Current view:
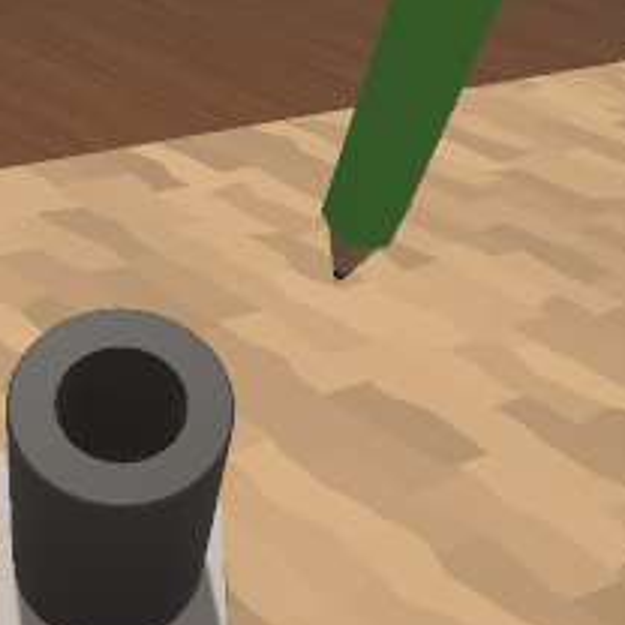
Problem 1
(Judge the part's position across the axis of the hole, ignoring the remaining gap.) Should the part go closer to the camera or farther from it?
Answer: Closer
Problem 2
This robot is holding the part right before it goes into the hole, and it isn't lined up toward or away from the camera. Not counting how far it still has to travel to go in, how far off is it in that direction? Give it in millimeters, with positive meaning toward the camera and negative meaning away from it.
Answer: -18.1 mm
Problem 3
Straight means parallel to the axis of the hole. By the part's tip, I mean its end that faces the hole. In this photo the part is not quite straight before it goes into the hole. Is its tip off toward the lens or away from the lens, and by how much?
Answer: Away from the lens, 11°
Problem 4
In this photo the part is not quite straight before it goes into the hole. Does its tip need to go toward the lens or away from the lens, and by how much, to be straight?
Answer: Toward the lens, 11°
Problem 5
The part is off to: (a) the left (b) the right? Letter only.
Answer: b
